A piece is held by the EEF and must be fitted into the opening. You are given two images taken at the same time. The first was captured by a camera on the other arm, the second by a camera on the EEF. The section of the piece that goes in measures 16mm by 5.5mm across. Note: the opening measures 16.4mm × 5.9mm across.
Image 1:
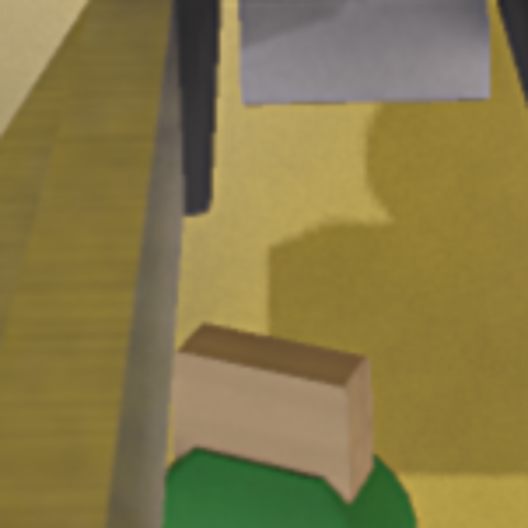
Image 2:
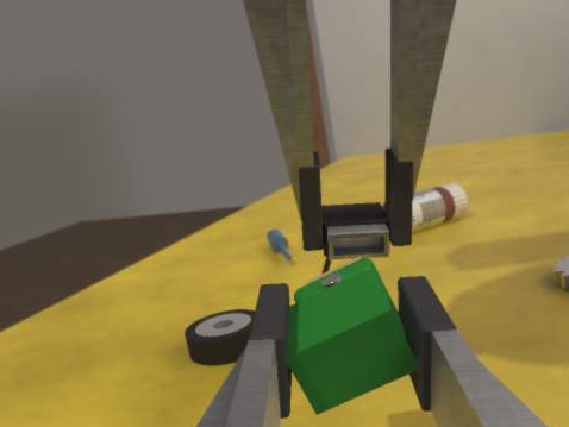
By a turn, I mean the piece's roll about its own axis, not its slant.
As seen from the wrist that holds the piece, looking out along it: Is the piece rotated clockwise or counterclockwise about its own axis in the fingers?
counterclockwise

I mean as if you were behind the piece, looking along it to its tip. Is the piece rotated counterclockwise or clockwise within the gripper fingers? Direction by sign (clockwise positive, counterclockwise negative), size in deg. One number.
-24
